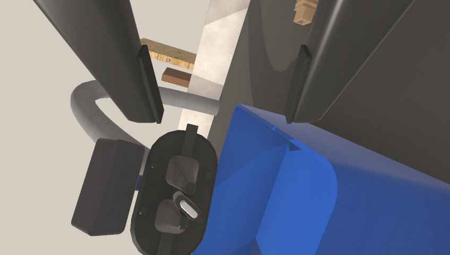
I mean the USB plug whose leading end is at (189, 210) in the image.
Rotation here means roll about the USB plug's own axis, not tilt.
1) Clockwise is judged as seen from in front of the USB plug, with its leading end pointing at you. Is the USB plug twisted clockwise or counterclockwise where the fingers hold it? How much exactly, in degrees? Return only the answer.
clockwise, 31°
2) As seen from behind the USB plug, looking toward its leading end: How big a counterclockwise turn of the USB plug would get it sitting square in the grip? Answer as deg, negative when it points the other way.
-31
